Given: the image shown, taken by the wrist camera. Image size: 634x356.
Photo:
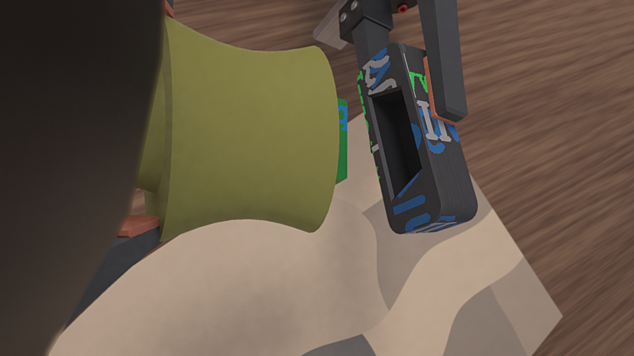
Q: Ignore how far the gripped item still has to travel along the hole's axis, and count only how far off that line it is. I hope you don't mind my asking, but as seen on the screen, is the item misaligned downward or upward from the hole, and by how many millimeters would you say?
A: Downward, 4 mm
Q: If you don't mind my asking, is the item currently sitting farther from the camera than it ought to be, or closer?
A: farther
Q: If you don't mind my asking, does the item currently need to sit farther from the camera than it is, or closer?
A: closer
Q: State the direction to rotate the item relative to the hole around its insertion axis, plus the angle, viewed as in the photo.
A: counterclockwise, 20°
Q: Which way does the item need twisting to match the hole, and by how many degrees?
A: Counterclockwise, 20°
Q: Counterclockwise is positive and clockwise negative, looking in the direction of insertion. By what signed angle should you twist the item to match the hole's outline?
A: +20°
